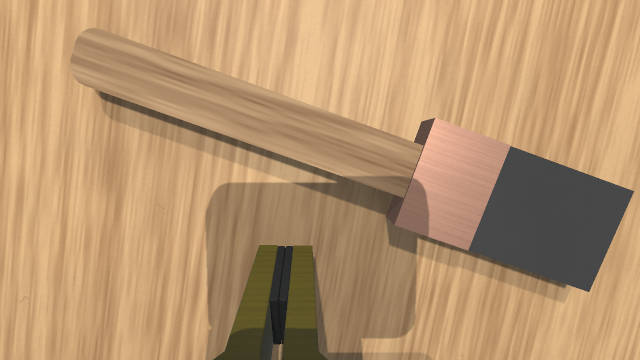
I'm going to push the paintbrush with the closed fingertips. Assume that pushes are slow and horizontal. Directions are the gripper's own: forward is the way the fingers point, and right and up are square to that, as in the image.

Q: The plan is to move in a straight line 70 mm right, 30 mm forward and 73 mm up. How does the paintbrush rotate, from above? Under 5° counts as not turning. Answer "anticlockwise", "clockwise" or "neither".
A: clockwise

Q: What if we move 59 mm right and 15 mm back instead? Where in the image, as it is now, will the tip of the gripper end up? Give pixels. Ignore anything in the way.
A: (467, 301)

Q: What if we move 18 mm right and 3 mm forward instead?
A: (337, 261)
